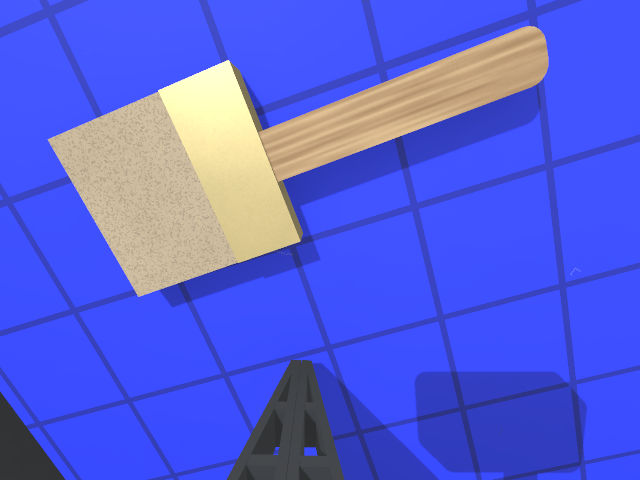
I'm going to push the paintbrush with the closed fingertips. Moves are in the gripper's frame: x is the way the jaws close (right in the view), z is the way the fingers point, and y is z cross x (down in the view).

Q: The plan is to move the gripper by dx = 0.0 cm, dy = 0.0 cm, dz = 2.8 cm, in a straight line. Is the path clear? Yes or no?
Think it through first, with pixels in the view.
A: Path of the gripper's tip: (301, 374) to (305, 337)
Height above the table: 0.8 cm to -2.0 cm
After 0.9 cm, a finger hits the table at (312, 348).
Answer: No

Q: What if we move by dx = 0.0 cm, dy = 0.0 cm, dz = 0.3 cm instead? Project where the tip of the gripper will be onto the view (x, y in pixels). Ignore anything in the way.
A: (302, 369)
